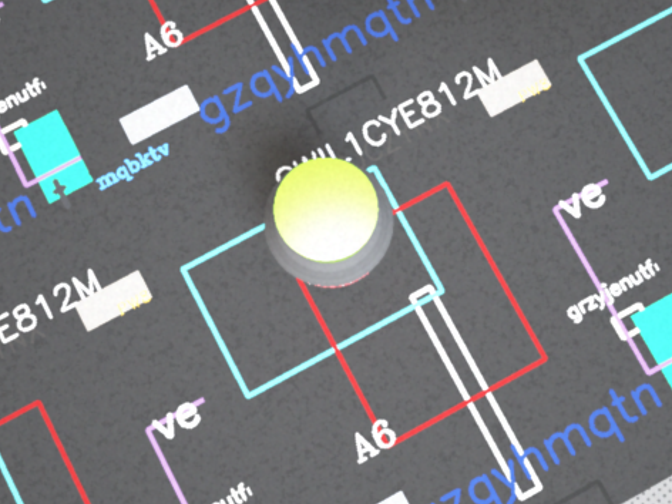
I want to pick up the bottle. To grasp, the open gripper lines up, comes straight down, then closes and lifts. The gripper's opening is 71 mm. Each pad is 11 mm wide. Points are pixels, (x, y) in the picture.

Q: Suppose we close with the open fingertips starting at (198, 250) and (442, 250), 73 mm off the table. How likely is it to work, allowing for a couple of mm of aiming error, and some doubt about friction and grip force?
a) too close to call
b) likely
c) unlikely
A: a
